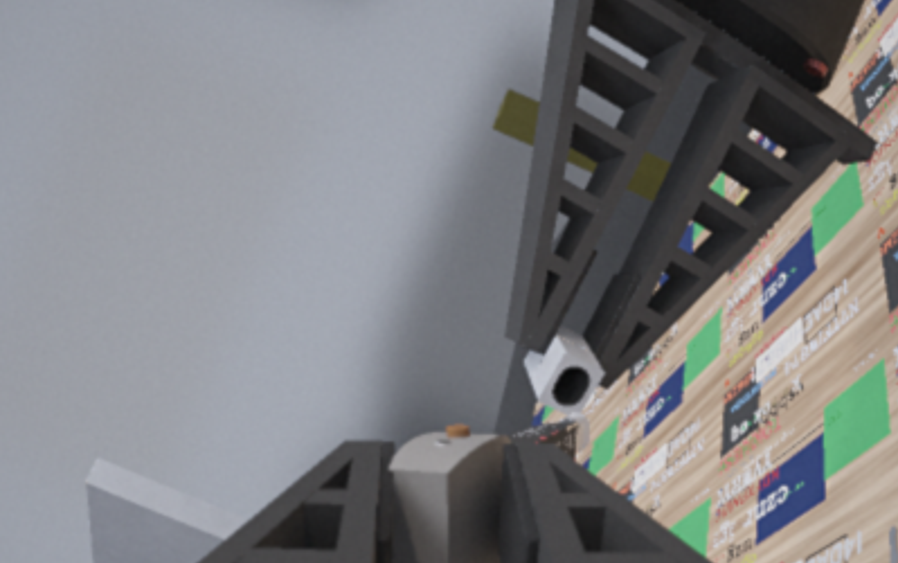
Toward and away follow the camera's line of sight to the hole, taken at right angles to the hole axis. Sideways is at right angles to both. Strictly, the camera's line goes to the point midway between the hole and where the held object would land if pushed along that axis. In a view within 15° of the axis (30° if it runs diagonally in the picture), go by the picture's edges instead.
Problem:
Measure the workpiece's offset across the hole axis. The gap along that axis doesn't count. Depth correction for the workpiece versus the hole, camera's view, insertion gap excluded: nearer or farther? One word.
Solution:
nearer
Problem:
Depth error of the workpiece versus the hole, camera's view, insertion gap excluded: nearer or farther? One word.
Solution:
farther
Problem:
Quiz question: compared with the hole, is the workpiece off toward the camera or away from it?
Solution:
Away from it
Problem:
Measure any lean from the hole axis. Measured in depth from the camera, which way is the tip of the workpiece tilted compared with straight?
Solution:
Away from the camera
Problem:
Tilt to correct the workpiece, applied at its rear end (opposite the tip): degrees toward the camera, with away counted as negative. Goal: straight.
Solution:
-23°
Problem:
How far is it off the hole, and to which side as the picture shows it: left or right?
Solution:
2.5 mm to the left
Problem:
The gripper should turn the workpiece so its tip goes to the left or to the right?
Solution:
So the tip goes to the left.
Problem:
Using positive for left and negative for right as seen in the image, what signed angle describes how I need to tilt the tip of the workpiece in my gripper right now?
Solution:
17°
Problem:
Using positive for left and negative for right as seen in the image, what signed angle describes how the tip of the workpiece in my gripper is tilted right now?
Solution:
-17°
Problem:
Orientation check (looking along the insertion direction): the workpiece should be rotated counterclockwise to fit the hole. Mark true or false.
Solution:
False
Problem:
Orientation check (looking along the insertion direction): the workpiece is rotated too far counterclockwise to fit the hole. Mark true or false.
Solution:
True
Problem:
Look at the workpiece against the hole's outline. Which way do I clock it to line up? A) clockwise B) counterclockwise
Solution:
A
